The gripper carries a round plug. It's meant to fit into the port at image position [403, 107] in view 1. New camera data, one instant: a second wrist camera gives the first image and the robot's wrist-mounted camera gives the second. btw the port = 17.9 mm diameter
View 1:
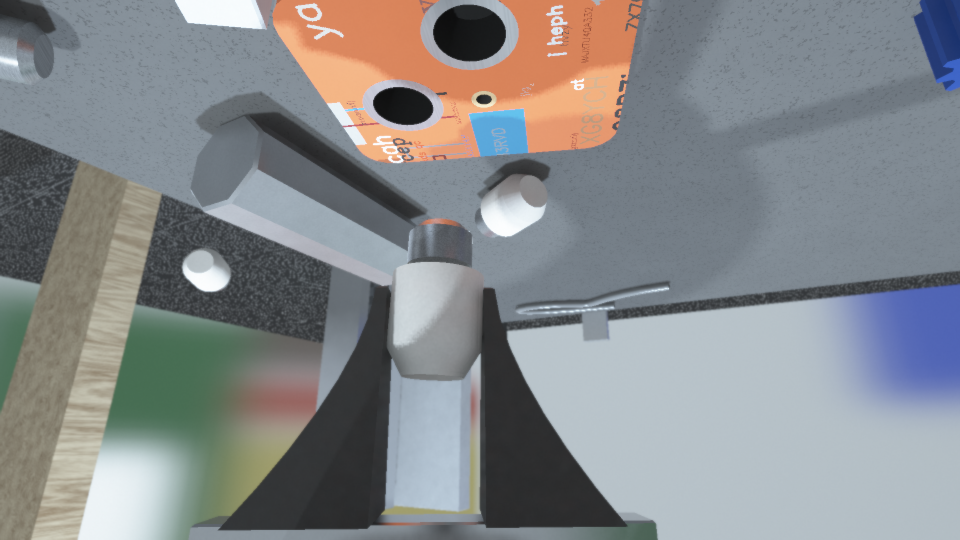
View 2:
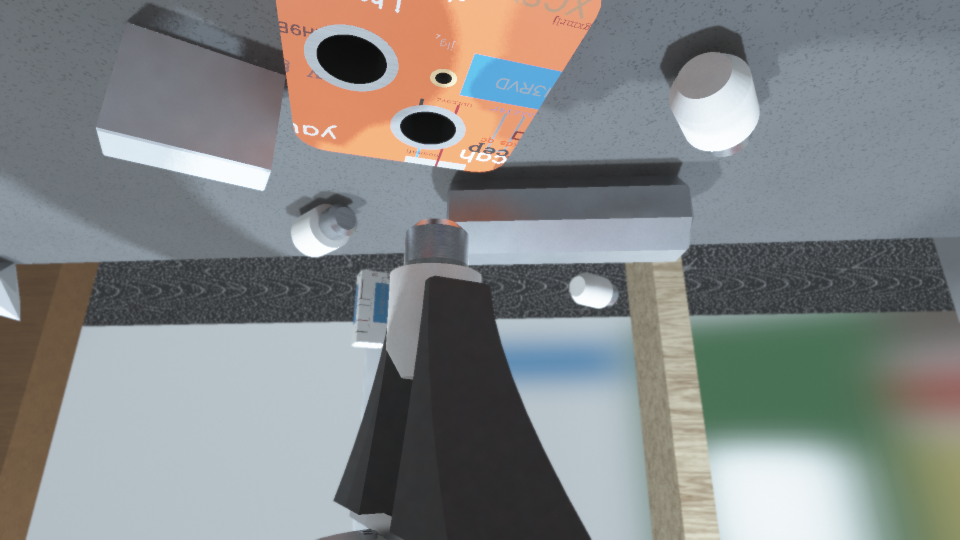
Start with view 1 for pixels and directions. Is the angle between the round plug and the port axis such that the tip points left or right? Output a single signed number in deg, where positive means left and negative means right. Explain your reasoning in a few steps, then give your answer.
Tip at [441, 227]
30 mm back along its center line: [435, 337]
If it were straight, that would be at [438, 337]
The difference has a component of 3.0 px left
At about 3.97 px/mm, that's 3.0 / 3.97 = 0.8 mm
Its rear end leans asin(0.8 / 30) = 2° that way, so its tip points right
So: -2
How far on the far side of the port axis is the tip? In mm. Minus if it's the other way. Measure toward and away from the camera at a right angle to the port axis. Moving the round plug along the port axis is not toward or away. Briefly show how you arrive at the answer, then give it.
View 1: tip at [441, 227], port at [403, 107]
View 2: tip at [437, 227], port at [428, 128]
Let g be the gap along the axis, d the offset away from view 1's camera, and s the offset to the right in view 1
s ≈ 12.6 mm
In view 1 it looks 29.8 mm out along the axis: 0.8 g + 0.6 d - 0.03 s = 29.8
In view 2 it looks 3.6 mm across the axis (right is positive): 0.9 d + 0.43 s = 3.6
Solving: g = 39.2 mm, d = -2.0 mm
So: -2.0
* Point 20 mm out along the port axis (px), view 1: [399, 165]
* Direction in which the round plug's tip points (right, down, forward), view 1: [0.03, -0.95, 0.31]
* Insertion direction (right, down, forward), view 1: [0.01, -0.95, 0.32]
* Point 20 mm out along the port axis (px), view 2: [425, 184]
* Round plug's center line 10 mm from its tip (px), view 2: [436, 262]
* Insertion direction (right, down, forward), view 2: [0.00, -0.95, 0.32]
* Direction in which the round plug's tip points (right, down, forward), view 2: [0.00, -0.96, 0.29]
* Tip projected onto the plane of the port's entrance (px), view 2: [441, 105]
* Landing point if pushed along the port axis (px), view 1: [446, 106]
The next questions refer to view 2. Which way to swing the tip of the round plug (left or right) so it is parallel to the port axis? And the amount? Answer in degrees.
0°
